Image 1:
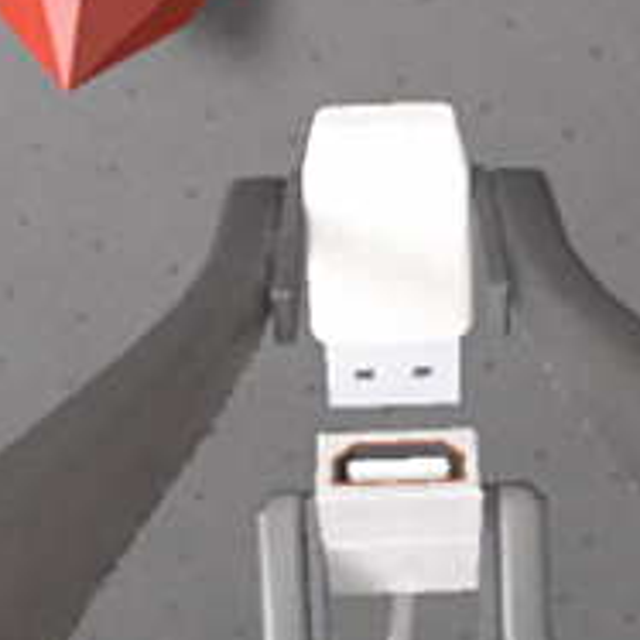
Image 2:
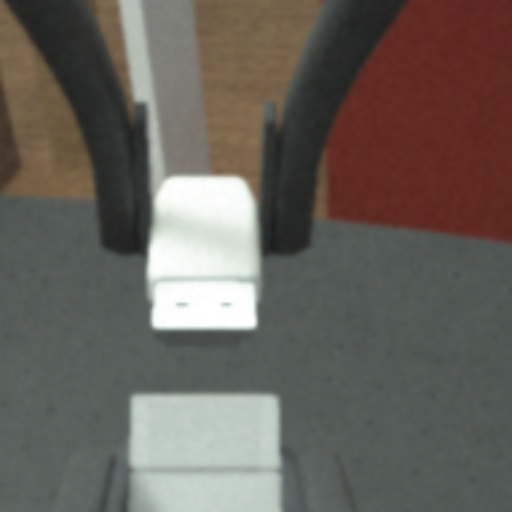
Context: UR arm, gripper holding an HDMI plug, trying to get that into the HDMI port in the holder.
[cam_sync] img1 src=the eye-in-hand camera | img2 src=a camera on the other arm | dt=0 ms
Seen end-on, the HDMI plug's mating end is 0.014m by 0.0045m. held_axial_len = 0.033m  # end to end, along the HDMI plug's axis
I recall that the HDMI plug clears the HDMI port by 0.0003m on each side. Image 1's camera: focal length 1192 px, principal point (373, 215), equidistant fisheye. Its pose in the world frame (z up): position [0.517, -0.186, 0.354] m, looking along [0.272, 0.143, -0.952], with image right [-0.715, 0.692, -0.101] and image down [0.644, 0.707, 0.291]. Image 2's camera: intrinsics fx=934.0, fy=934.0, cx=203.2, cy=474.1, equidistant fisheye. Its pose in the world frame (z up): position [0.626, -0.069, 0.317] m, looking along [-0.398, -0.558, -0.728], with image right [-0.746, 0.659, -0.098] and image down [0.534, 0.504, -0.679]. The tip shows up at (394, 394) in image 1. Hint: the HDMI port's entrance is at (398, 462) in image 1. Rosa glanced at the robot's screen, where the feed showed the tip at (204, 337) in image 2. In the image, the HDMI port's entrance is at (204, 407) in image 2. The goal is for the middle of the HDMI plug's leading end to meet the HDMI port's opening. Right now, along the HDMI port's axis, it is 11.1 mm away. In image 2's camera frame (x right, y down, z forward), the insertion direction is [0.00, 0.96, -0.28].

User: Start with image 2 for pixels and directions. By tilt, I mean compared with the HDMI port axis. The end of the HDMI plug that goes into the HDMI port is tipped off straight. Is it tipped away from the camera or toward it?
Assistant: toward
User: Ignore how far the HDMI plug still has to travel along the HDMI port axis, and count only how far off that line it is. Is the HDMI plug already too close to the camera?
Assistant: No
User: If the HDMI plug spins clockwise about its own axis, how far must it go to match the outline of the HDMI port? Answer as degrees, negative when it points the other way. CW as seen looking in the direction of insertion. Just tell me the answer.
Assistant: 0
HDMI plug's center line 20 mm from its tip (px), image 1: (388, 233)
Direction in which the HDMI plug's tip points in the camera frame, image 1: [0.04, 0.90, 0.43]
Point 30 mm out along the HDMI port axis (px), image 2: (204, 218)
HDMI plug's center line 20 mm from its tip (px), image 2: (205, 243)
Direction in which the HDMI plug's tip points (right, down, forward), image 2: [-0.01, 0.83, -0.56]
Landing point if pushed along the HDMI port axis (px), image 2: (204, 411)
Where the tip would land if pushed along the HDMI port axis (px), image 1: (396, 451)
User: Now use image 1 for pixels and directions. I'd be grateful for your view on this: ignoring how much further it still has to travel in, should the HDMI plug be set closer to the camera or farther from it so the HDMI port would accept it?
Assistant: closer
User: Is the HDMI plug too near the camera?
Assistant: No
